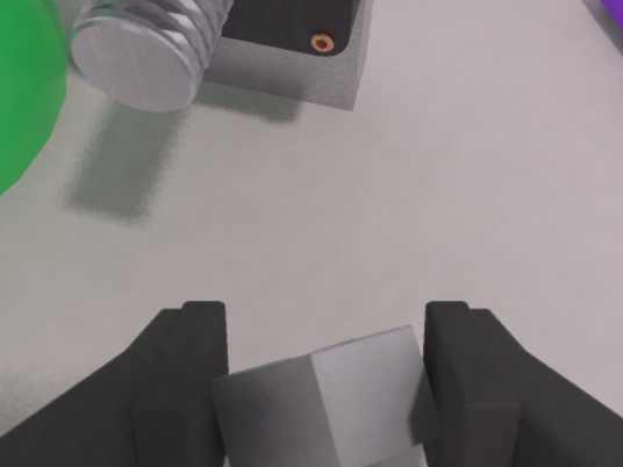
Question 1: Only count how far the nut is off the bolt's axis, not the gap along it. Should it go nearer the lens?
Yes
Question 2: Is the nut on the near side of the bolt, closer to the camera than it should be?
No
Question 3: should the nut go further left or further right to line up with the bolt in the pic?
further left
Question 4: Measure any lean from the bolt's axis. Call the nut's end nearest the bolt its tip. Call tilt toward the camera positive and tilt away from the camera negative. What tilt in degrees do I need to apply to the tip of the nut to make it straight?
-12°
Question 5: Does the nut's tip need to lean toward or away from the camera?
It needs to lean away from the camera.
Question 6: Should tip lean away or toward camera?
away
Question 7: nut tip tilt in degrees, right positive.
-32
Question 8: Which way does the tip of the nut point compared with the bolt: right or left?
Left
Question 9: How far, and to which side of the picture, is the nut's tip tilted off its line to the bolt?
32° to the left
